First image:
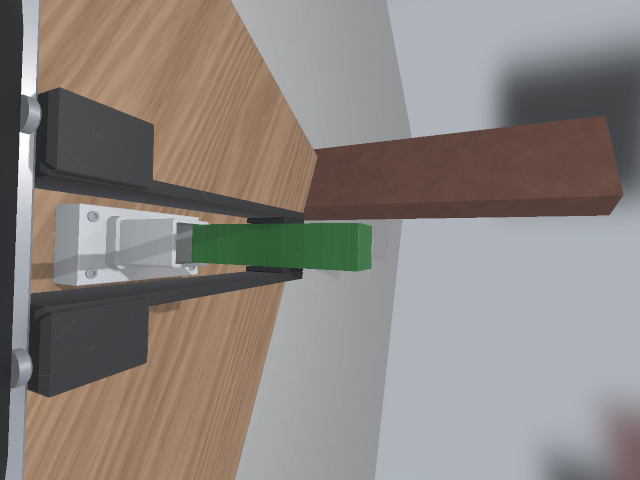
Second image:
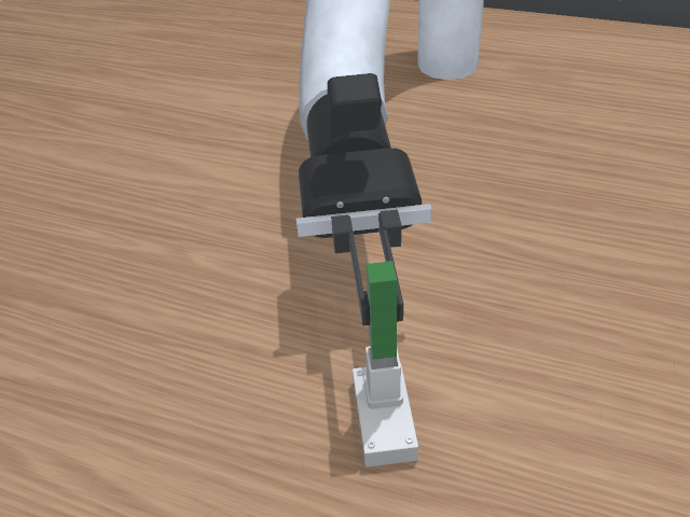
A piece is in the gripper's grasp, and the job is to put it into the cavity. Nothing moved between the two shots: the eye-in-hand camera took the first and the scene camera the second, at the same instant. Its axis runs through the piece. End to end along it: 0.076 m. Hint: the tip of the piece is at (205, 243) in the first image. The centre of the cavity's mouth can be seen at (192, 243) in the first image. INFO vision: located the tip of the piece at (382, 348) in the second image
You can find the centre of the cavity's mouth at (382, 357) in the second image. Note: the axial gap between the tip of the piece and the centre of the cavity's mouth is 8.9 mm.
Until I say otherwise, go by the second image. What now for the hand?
It's lined up and straight, so push it straight in.
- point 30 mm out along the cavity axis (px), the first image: (243, 244)
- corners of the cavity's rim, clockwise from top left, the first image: (176, 222), (207, 225), (206, 262), (175, 264)
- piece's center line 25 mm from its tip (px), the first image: (250, 244)
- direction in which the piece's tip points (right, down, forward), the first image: [-0.91, -0.01, 0.41]
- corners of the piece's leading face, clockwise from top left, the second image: (369, 340), (392, 337), (396, 356), (372, 359)
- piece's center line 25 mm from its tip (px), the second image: (382, 325)
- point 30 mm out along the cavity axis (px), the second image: (382, 329)
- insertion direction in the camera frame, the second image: [0.05, 0.71, 0.70]
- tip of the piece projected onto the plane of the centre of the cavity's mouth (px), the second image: (382, 356)
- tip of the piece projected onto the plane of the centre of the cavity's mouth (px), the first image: (191, 243)
